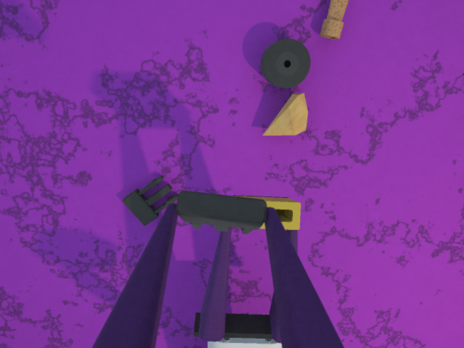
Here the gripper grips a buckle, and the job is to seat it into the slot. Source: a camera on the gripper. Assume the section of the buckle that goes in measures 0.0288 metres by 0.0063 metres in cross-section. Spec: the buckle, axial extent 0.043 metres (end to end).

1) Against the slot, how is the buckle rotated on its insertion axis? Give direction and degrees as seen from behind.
Clockwise 4°
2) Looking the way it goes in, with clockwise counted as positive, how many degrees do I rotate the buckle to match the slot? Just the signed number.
-4
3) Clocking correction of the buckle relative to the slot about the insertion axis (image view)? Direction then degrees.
CCW 4 deg
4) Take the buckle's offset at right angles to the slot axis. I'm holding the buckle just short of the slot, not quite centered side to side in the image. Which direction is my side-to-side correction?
Rightward.
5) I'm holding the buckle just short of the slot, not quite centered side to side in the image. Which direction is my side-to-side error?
Leftward.
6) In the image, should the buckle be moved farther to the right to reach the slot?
Yes
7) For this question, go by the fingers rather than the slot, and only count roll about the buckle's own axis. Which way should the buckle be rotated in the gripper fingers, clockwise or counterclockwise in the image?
Counterclockwise
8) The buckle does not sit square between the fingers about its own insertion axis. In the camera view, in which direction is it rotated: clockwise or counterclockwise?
Clockwise
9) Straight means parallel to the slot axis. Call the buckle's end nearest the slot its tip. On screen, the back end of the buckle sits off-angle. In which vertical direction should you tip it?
Down
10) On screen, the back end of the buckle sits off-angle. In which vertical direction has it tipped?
Up
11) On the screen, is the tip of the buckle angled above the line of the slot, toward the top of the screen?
No
